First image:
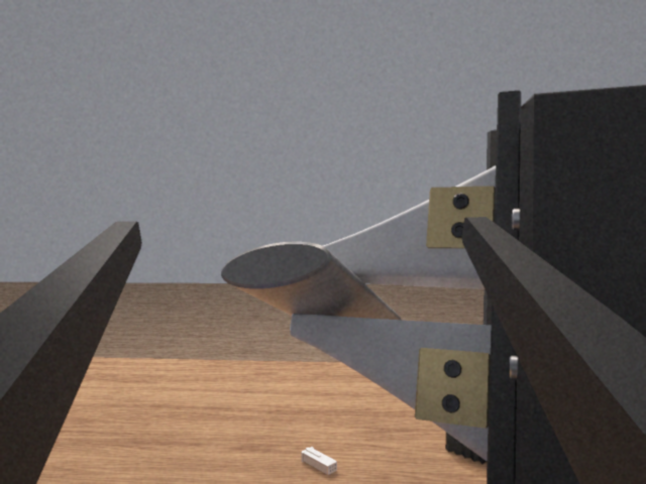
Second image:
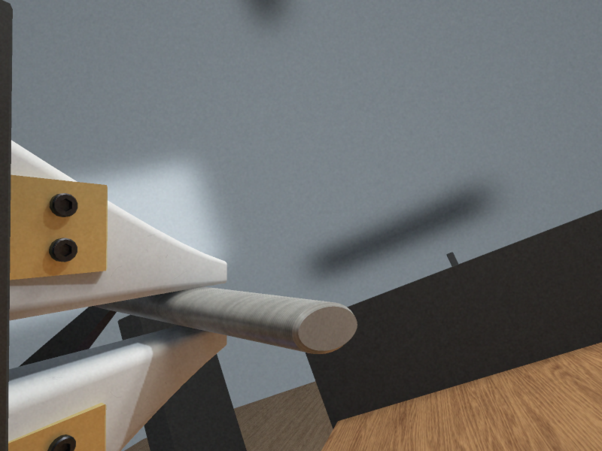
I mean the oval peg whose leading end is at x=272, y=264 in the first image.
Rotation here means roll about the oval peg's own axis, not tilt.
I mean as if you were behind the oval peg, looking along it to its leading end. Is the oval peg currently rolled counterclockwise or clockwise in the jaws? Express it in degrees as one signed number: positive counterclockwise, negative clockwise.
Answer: -10
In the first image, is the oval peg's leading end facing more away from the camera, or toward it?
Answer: Toward
